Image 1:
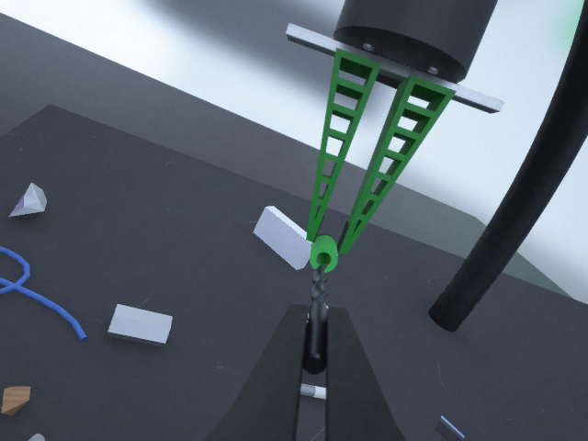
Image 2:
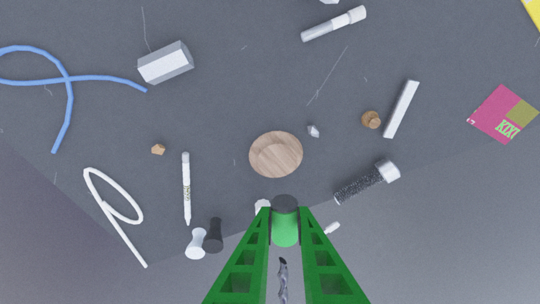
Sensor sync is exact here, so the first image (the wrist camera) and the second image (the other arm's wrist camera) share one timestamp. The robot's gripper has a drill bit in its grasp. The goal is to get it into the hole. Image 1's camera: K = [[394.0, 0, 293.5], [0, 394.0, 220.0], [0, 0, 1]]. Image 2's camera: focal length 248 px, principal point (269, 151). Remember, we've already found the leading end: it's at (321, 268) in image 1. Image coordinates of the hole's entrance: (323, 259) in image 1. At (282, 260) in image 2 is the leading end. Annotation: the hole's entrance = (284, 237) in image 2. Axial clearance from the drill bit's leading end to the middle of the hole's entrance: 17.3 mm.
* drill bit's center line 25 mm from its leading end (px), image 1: (319, 288)
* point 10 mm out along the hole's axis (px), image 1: (323, 265)
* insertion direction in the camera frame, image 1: [0.08, -0.24, 0.97]
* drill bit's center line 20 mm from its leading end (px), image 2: (282, 284)
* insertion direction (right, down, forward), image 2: [-0.03, -0.92, -0.39]
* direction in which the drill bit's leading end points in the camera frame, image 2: [-0.03, -0.92, -0.39]
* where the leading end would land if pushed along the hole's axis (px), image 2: (282, 238)
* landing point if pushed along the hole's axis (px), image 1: (321, 257)
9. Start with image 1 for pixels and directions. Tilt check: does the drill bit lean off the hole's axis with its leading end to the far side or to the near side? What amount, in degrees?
0.4° to the far side
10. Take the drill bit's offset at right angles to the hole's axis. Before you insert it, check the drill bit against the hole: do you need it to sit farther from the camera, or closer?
Farther
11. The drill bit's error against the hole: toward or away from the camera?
Toward
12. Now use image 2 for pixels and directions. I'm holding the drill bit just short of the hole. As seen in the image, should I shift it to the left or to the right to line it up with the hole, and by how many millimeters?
To the right, 1.4 mm
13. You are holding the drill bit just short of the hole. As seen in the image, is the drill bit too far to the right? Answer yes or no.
No
